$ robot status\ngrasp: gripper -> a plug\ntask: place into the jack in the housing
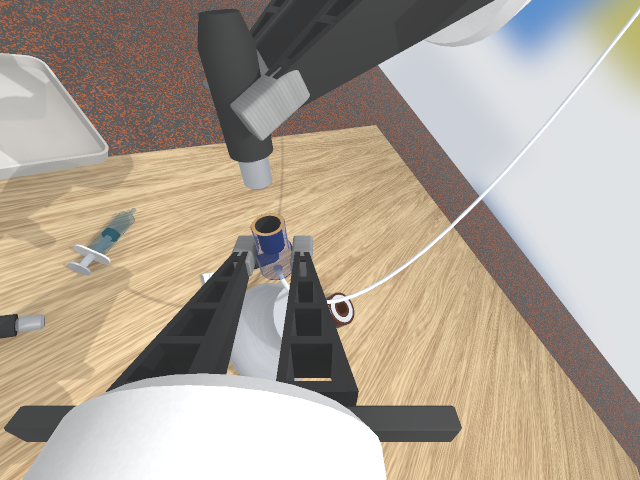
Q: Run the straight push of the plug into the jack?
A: Yes. It's lined up and straight, so guide it straight in.
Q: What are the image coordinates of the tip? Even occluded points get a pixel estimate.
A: x=259, y=184
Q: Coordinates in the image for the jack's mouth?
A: x=267, y=224
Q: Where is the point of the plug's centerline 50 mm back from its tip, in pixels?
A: x=221, y=21
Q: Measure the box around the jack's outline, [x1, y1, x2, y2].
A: [254, 215, 280, 233]
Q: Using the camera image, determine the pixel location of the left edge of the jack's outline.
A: x=254, y=227
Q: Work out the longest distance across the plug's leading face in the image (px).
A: 20 px
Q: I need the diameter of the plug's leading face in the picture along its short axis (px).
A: 11 px
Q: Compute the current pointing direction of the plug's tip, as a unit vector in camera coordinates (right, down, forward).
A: [0.04, 0.70, 0.72]
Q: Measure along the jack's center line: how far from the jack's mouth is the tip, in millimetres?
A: 20.9 mm
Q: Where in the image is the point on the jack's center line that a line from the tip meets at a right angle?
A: x=258, y=184
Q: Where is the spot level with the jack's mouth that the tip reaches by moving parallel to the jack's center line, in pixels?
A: x=268, y=224
